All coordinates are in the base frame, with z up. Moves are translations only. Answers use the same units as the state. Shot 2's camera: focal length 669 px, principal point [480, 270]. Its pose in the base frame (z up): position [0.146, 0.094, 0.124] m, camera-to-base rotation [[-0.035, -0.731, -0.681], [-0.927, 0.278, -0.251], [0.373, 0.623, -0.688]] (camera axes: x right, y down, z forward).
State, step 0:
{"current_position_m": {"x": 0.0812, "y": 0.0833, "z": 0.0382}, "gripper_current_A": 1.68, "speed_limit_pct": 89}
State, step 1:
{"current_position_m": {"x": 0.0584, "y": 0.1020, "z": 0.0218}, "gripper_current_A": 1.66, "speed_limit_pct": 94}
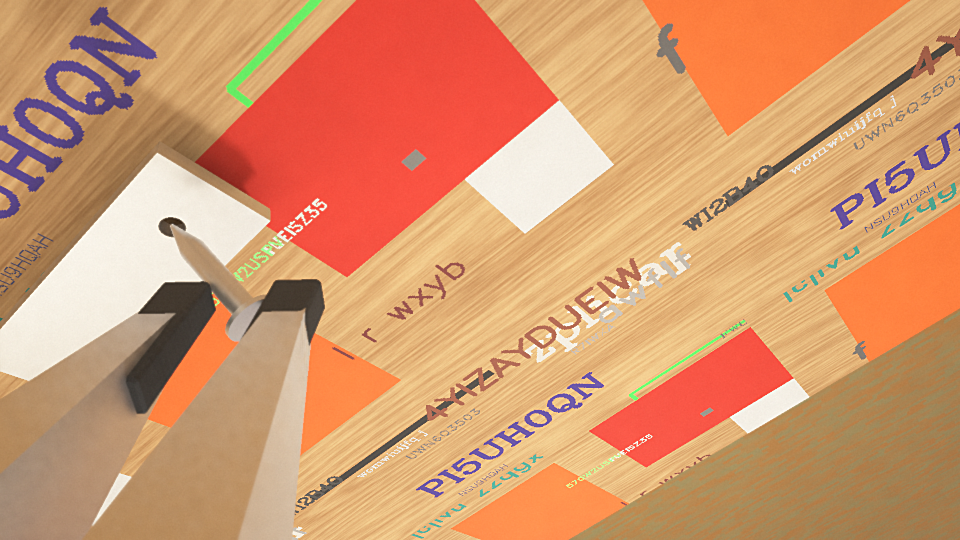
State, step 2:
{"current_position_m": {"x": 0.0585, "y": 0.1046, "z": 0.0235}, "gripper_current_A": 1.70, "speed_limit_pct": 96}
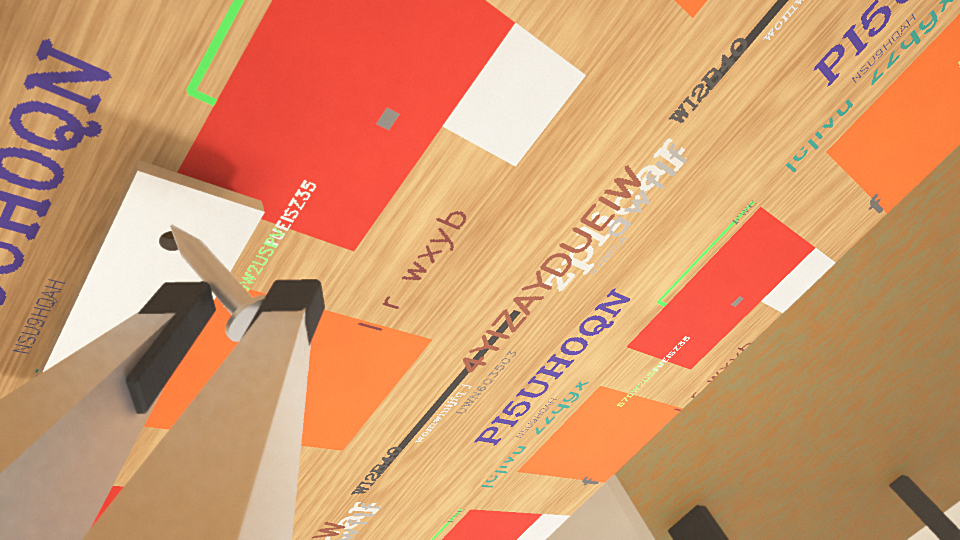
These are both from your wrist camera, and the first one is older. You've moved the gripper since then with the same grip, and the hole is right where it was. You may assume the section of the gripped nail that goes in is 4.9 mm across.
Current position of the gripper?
{"x": 0.0585, "y": 0.1046, "z": 0.0235}

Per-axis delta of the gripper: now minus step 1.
{"x": 0.0001, "y": 0.0026, "z": 0.0017}

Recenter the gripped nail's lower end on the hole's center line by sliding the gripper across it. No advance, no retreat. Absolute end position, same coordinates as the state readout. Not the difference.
{"x": 0.0494, "y": 0.1070, "z": 0.0235}

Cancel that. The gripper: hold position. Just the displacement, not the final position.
{"x": 0.0000, "y": 0.0000, "z": 0.0000}
